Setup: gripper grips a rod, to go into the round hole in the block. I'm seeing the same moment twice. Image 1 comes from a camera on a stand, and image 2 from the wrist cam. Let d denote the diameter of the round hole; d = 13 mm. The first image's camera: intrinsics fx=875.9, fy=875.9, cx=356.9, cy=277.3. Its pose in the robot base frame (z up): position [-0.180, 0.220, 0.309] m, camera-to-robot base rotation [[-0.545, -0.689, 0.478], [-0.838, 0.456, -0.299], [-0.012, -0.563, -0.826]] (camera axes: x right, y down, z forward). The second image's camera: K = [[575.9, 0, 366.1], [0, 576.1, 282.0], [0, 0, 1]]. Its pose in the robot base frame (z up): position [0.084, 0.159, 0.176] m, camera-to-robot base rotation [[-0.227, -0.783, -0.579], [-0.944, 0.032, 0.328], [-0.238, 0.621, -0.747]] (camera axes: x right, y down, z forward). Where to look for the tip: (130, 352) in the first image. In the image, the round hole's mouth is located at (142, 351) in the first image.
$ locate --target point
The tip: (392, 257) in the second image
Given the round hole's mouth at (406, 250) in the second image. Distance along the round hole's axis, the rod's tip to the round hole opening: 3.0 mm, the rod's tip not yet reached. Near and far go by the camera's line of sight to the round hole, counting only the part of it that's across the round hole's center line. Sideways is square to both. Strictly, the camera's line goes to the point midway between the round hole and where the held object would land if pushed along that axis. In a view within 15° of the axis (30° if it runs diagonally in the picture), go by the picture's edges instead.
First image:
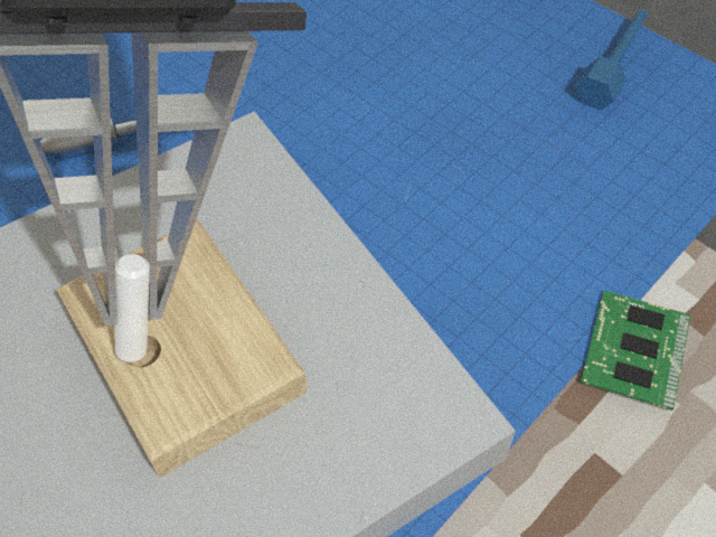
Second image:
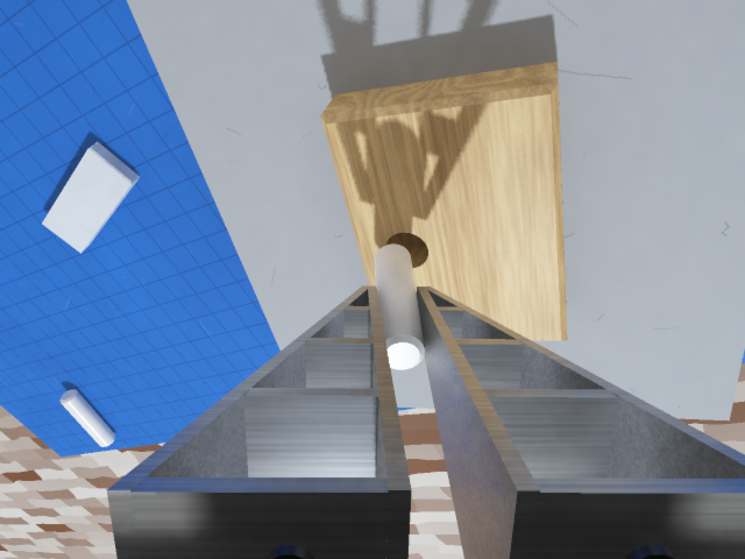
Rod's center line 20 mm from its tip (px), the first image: (131, 313)
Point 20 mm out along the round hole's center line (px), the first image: (129, 321)
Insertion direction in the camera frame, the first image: [0.01, 0.56, 0.83]
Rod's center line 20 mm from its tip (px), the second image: (396, 296)
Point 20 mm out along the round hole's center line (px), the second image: (392, 294)
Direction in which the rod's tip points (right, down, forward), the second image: [-0.01, -0.55, 0.83]
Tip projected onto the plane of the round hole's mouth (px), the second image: (394, 251)
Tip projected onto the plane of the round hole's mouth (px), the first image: (132, 356)

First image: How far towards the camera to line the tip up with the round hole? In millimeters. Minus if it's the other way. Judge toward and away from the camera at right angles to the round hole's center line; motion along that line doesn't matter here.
-0.4

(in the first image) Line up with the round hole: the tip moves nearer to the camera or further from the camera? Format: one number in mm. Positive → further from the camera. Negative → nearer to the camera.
+0.4

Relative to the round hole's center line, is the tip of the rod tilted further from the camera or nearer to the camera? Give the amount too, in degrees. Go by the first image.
4° nearer

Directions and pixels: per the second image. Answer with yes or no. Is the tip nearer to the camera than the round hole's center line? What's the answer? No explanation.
No
